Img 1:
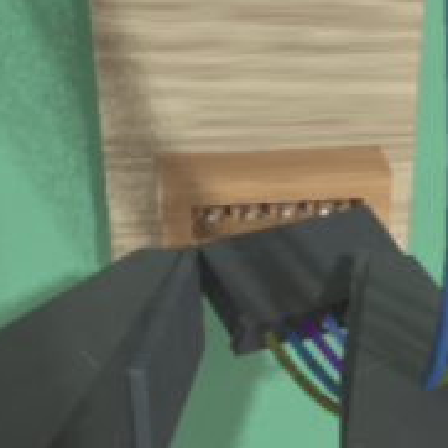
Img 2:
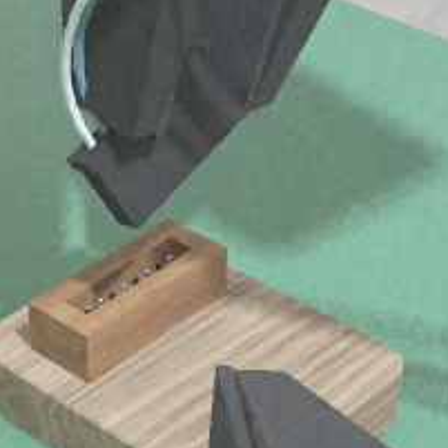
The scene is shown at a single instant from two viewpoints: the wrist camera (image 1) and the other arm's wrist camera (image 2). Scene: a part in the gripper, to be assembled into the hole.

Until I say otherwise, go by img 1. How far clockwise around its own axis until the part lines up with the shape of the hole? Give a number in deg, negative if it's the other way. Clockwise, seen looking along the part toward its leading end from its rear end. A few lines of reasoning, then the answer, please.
Across its leading end, its midline runs from (192, 256) to (361, 216)
Matched to the hole, that would run from (190, 265) to (364, 208)
So it's rolled about 7° clockwise
Answer: -7
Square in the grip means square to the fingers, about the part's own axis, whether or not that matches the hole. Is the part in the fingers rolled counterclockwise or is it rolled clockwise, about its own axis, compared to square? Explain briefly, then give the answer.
Across its leading end, its midline runs from (192, 256) to (361, 216)
Square in the fingers, that would run from (191, 278) to (366, 194)
So it's rolled about 20° clockwise
Answer: Clockwise
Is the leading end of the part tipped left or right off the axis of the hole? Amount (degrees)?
Left, 14 deg
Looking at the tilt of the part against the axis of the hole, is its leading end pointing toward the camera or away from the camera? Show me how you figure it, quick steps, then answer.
Leading end at (281, 235)
10 mm back along its center line: (317, 288)
If it were straight, that would be at (292, 271)
The difference has a component of 29.0 px away from the camera
At about 6.5 px/mm, that's 29.0 / 6.5 = 4.5 mm
Its rear end leans asin(4.5 / 10) = 27° that way, so its leading end points toward the camera
Answer: Toward
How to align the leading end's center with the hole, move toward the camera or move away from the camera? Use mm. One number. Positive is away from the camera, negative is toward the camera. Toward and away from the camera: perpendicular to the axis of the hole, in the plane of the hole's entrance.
10.2
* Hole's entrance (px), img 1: (279, 218)
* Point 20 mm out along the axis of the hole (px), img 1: (299, 282)
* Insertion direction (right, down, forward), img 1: [-0.24, -0.54, 0.80]
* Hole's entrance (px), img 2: (129, 274)
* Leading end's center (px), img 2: (184, 169)
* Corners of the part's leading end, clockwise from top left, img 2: (228, 111), (248, 114), (138, 230), (120, 225)
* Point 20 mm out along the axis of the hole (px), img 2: (128, 175)
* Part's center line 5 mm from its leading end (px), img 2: (168, 146)
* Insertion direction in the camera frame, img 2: [0.05, 0.74, 0.67]
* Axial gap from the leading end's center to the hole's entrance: 23.5 mm
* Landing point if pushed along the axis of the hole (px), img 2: (182, 288)
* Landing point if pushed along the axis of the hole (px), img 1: (258, 163)
